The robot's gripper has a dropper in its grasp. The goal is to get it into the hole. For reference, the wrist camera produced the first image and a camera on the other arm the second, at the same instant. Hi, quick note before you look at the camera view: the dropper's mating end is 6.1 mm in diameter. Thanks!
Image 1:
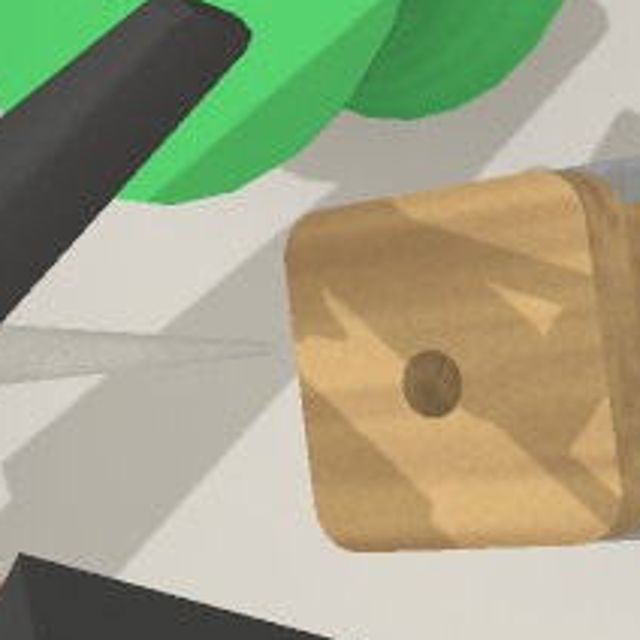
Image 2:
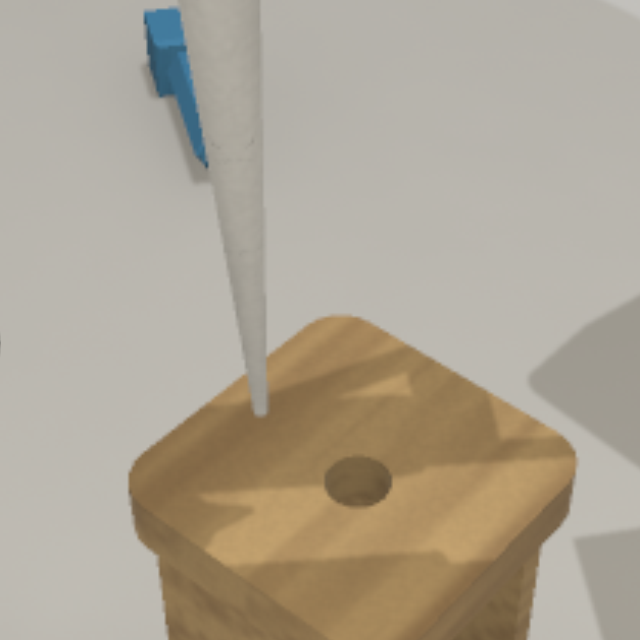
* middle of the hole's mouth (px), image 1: (432, 384)
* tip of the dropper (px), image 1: (274, 348)
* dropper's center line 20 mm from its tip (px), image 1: (130, 351)
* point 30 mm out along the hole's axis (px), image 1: (227, 407)
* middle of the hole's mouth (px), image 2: (358, 481)
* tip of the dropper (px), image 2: (260, 411)
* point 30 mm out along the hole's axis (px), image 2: (361, 247)
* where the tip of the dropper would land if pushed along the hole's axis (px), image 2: (265, 503)
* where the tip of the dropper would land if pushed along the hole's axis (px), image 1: (358, 340)

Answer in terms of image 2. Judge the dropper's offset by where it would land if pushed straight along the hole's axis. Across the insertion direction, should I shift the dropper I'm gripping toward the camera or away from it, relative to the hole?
I should shift it away from the camera.

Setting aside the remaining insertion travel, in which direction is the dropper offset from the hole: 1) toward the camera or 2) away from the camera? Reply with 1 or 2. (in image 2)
1

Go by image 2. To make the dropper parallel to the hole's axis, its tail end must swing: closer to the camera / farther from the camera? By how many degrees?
1° closer

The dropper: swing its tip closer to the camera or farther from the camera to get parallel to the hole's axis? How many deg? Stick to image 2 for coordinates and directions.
1° farther

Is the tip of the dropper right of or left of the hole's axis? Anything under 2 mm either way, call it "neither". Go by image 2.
left

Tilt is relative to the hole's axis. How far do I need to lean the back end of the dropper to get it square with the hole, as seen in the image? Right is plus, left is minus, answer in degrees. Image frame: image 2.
2°

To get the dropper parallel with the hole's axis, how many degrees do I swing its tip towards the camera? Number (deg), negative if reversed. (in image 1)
0

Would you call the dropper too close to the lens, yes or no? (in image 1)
No

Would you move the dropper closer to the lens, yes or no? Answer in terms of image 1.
Yes
